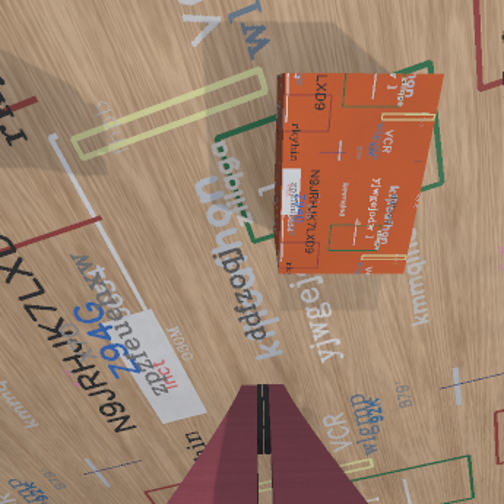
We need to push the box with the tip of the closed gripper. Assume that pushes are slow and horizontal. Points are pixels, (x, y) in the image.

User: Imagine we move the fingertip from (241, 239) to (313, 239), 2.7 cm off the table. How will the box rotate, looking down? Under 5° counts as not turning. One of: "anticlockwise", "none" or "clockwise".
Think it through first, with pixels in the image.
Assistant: In the image, it goes mostly right.
The center of mass is at (338, 171).
The push's line passes below the center of mass.
Pushing right, below the center of mass, turns it counterclockwise.
Answer: anticlockwise
